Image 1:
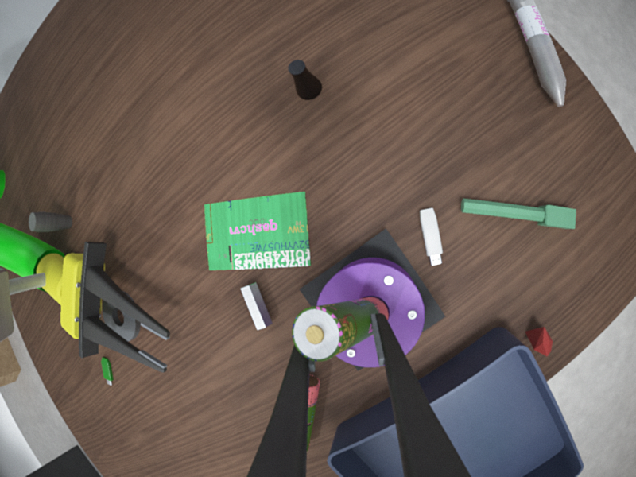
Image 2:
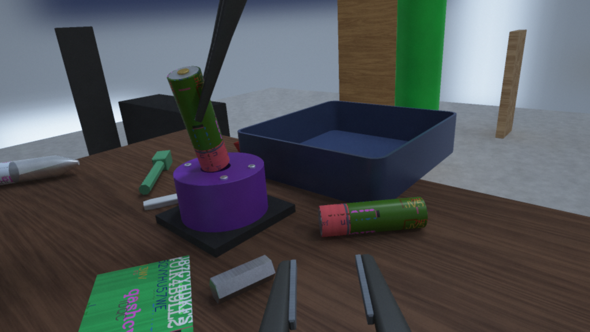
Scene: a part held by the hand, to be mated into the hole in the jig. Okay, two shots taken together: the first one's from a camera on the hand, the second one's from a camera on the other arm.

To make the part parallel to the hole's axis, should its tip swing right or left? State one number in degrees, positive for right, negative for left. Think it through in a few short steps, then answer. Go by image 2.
Tip at (215, 163)
50 mm back along its center line: (193, 101)
If it were straight, that would be at (205, 94)
The difference has a component of 12.2 px left
At about 1.55 px/mm, that's 12.2 / 1.55 = 7.9 mm
Its back end leans asin(7.9 / 50) = 9° that way, so its tip points right
Final answer: -9
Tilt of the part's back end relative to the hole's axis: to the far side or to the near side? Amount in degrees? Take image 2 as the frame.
near side, 14 deg
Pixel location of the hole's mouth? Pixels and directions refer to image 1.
(371, 313)
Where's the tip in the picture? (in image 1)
(370, 315)
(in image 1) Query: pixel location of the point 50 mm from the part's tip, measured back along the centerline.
(336, 327)
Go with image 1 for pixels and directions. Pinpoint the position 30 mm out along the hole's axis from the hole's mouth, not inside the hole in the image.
(368, 329)
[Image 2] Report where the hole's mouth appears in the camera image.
(215, 167)
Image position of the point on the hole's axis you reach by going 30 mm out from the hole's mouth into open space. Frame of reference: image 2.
(209, 127)
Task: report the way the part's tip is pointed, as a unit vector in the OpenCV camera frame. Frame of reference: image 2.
[0.15, 0.79, 0.59]
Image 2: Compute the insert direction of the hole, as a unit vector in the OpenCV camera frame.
[0.06, 0.93, 0.35]
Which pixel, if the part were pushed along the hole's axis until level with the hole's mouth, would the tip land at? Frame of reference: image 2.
(216, 166)
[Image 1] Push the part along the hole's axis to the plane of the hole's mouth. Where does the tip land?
(371, 313)
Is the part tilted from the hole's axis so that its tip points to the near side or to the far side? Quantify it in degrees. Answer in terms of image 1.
far side, 7 deg
